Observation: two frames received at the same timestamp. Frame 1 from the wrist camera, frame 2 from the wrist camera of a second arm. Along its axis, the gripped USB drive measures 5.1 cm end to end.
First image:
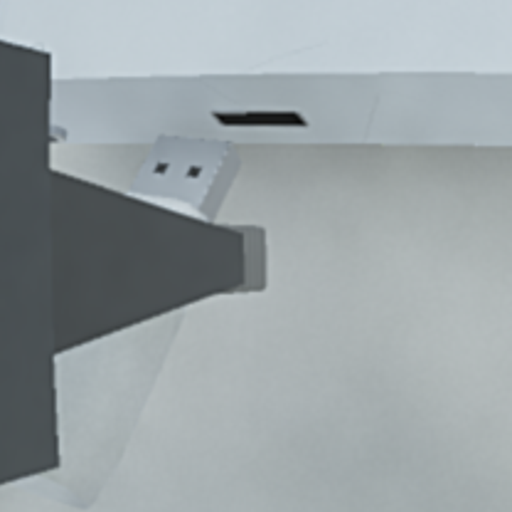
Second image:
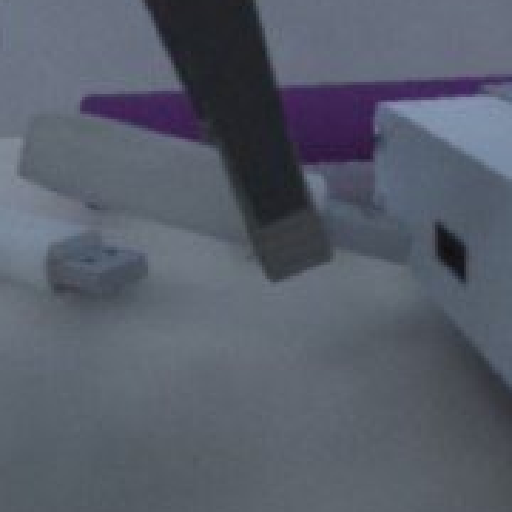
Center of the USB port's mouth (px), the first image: [259, 118]
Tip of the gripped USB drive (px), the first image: [200, 147]
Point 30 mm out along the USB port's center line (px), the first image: [227, 337]
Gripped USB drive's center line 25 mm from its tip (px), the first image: [123, 301]
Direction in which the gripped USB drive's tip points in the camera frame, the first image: [0.27, -0.82, 0.51]
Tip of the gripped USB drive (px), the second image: [403, 240]
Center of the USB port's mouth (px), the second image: [451, 252]
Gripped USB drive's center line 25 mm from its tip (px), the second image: [221, 193]
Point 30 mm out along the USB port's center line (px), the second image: [213, 273]
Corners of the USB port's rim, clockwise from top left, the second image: [436, 221], [467, 248], [466, 286], [436, 256]
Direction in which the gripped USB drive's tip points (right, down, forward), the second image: [0.96, 0.25, -0.10]
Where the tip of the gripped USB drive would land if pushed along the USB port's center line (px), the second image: [432, 237]
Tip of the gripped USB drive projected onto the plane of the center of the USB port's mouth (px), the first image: [205, 120]
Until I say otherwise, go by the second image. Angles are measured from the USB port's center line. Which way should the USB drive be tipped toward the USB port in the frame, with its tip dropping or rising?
rising
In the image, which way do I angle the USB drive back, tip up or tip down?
Tip up
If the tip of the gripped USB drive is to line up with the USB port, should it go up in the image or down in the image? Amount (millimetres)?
2.2 mm down
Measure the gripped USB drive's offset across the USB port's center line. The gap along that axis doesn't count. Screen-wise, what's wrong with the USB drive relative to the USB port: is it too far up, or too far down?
It's too far up on the screen.
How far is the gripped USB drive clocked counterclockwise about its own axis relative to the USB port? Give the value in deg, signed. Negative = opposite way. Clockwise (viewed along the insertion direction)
5
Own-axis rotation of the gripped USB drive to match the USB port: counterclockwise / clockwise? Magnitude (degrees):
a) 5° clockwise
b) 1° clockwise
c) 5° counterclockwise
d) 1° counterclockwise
a
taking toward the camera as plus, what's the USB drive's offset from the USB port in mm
-7.8 mm
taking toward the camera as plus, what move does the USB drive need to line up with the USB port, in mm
+7.8 mm
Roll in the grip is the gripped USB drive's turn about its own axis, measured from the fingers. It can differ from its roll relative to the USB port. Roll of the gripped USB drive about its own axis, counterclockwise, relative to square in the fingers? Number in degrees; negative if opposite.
-1
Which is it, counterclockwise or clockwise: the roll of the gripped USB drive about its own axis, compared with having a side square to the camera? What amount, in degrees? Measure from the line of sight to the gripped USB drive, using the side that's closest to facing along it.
9° clockwise
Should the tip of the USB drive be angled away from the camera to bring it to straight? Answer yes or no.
yes
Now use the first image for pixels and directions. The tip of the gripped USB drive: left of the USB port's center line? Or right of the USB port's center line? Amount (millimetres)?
7.2 mm left
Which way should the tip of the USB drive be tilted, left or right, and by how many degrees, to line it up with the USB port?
Left, 15 degrees
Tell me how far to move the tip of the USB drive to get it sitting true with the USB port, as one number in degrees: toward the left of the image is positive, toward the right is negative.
15°
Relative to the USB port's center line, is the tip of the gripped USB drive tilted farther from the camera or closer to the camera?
Farther
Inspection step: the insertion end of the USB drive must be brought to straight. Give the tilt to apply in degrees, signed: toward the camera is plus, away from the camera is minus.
12°
